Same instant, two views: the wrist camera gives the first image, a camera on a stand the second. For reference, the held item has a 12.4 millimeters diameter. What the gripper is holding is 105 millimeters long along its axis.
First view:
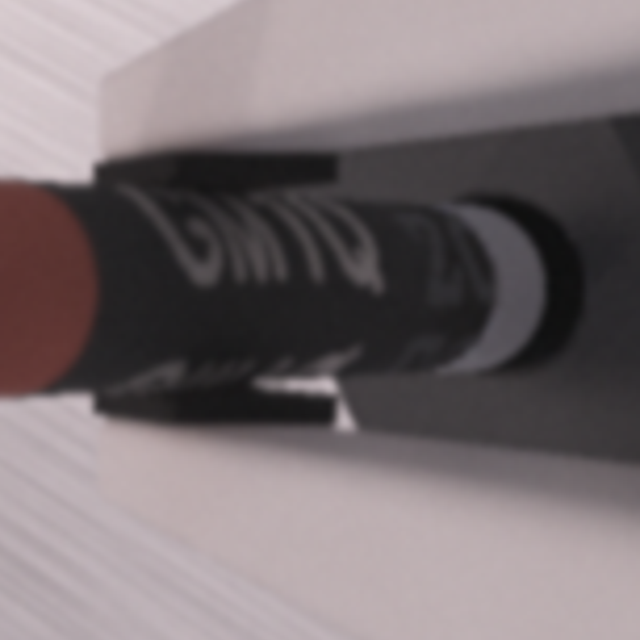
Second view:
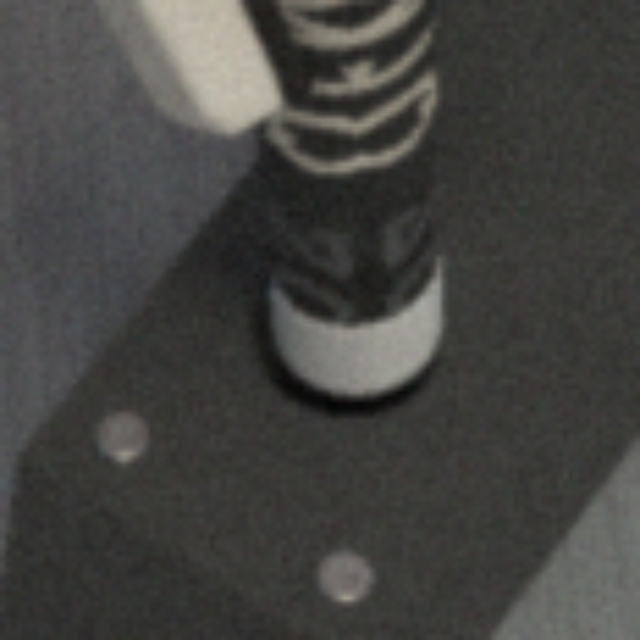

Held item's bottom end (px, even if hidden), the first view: (469, 288)
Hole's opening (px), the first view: (498, 284)
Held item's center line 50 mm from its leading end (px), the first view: (159, 288)
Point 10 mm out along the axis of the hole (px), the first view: (437, 304)
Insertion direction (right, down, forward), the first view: [0.64, -0.15, 0.75]
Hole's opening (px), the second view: (345, 333)
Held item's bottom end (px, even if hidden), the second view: (358, 328)
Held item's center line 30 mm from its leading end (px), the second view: (345, 99)
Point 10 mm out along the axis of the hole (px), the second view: (365, 261)
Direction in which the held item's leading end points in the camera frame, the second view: [0.17, 0.39, 0.90]
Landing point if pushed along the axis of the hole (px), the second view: (353, 345)
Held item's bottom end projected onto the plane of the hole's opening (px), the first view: (484, 283)
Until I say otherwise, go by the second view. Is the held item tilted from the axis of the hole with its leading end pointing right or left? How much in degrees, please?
Right, 10 degrees
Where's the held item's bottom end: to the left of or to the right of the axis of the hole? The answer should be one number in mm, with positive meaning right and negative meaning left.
1
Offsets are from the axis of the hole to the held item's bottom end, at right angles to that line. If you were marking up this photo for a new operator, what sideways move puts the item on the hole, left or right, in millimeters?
Left, 1 mm
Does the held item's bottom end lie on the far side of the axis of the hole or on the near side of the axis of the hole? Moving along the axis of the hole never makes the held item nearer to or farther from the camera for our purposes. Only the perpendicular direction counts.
Near side
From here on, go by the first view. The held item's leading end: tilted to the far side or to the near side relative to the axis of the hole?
Far side
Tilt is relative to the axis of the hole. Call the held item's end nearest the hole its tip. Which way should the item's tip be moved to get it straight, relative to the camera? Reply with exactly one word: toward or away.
toward
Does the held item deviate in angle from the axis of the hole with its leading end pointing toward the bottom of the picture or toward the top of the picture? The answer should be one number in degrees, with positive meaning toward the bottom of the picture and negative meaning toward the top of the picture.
7
